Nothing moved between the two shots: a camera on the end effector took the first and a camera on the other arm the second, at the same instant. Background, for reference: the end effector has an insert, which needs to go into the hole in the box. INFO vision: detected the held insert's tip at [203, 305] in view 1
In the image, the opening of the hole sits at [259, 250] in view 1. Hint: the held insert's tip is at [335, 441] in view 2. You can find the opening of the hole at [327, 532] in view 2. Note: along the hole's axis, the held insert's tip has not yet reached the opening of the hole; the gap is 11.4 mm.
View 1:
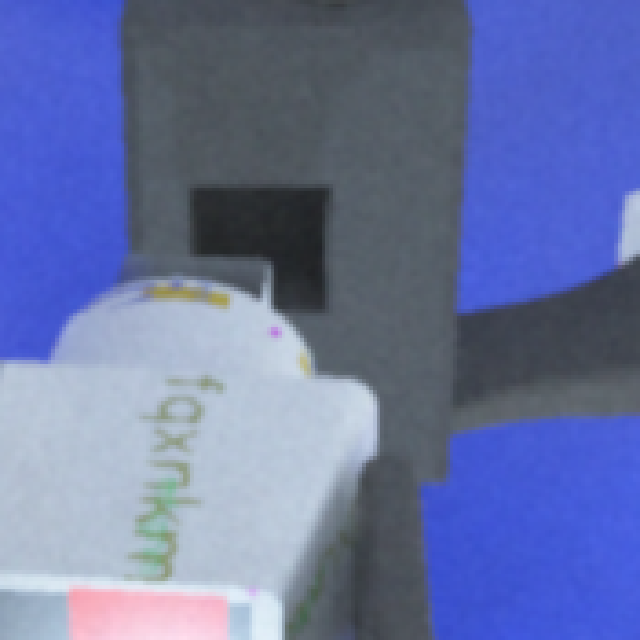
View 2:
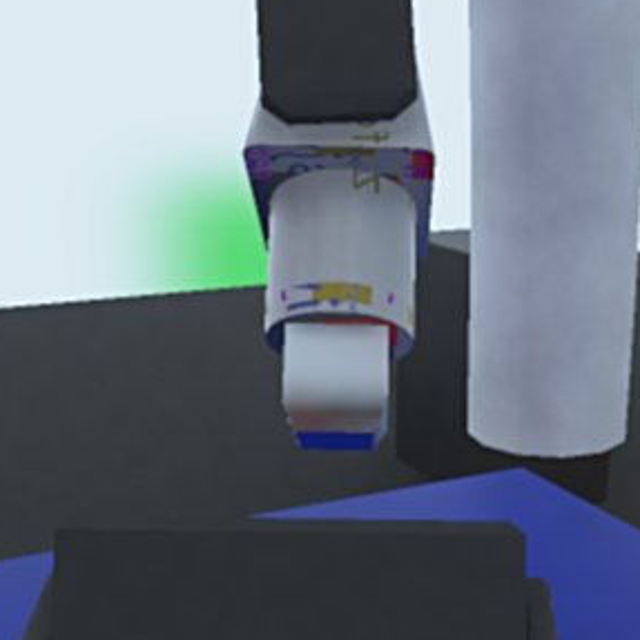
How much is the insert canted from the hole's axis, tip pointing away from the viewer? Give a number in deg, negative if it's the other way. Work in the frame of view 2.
-5

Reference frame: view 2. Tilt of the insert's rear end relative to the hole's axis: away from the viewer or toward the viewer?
away

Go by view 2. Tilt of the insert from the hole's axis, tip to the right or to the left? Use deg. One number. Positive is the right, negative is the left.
-1

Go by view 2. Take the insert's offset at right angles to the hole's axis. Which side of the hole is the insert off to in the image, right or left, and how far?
Right, 0.8 mm

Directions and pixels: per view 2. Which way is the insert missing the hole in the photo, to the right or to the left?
It's missing it to the right.

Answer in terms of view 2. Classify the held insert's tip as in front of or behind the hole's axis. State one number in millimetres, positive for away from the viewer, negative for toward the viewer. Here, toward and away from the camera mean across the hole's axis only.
4.6
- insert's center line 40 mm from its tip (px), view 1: [126, 587]
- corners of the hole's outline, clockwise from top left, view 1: [189, 186], [329, 187], [327, 311], [191, 310]
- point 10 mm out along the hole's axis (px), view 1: [258, 303]
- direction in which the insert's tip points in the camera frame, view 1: [0.09, -0.47, 0.88]
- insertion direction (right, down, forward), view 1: [0.00, -0.48, 0.88]
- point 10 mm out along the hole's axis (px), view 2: [329, 446]
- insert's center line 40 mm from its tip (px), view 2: [345, 135]
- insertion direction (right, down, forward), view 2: [-0.01, 0.99, -0.11]
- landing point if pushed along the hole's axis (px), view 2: [334, 535]
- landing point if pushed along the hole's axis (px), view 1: [208, 244]

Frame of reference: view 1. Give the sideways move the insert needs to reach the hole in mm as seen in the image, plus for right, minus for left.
+4.6 mm

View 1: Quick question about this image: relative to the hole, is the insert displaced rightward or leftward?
It's displaced leftward.
